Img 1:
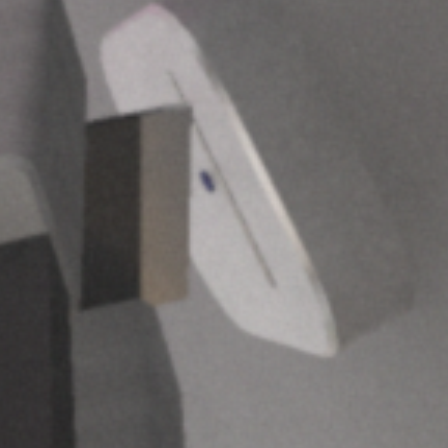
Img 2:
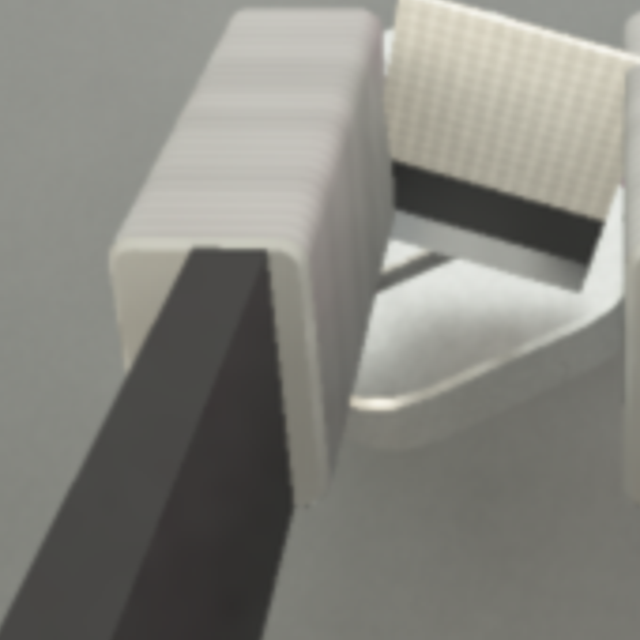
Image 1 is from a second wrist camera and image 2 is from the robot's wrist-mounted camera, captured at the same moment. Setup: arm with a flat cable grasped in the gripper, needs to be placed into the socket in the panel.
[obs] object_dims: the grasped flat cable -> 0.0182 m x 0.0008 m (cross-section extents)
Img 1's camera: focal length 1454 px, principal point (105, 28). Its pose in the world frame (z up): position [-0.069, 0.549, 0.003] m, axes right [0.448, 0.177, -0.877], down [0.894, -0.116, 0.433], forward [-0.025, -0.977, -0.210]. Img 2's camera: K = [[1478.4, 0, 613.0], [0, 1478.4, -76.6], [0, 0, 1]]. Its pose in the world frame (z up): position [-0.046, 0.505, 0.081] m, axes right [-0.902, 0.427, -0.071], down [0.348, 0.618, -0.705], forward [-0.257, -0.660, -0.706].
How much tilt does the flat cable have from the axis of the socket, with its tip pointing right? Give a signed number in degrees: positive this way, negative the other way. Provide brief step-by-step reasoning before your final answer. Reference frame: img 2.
Tip at (472, 258)
20 mm back along its center line: (512, 101)
If it were straight, that would be at (433, 103)
The difference has a component of 77.1 px right
At about 14.29 px/mm, that's 77.1 / 14.29 = 5.4 mm
Its tail end leans asin(5.4 / 20) = 16° that way, so its tip points left
Answer: -16

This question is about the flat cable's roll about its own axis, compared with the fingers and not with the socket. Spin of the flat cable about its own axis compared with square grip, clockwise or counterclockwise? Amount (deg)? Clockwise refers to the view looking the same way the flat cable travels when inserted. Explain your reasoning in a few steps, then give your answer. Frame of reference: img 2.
Across its tip, its midline runs from (363, 227) to (582, 290)
Square in the fingers, that would run from (358, 244) to (584, 272)
So it's rolled about 11° clockwise
Answer: Clockwise, 11°

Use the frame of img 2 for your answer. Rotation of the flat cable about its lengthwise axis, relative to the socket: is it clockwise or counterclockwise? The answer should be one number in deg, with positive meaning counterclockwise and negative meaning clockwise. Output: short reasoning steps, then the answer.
Across its tip, its midline runs from (363, 227) to (582, 290)
Matched to the socket, that would run from (363, 289) to (574, 230)
So it's rolled about 36° clockwise
Answer: -36

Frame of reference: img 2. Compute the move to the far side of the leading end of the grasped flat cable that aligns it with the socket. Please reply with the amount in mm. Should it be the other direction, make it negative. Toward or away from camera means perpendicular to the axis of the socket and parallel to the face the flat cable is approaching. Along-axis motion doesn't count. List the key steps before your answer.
Img 2: tip at (472, 258), socket at (459, 245)
Img 1: tip at (188, 203), socket at (221, 179)
Let g be the gap along the axis, d the offset away from img 2's camera, and s the offset to the right in img 2
s ≈ 0.7 mm
In img 2 it looks -1.3 mm out along the axis: 0.56 g + 0.83 d = -1.3
In img 1 it looks 3.1 mm out along the axis: 0.97 g + 0.23 d - 0.06 s = 3.1
Solving: g = 4.3 mm, d = -4.5 mm
Answer: 4.5
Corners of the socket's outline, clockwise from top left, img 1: (166, 74), (170, 73), (276, 286), (271, 285)
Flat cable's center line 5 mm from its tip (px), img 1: (127, 216)
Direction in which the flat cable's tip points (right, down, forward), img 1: [0.94, -0.17, 0.29]
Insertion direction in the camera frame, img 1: [0.88, -0.43, 0.21]
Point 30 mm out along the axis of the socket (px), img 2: (397, 8)
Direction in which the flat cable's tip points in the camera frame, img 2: [-0.20, 0.71, 0.67]
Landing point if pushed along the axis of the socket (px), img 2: (479, 286)
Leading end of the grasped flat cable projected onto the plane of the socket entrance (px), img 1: (235, 178)
